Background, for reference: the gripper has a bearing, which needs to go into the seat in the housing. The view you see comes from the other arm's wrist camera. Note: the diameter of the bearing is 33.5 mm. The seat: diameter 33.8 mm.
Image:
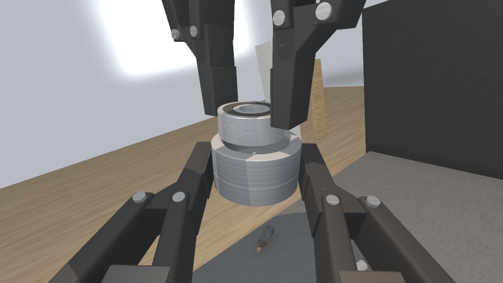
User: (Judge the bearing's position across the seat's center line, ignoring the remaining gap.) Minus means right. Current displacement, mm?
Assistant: 2.5 mm
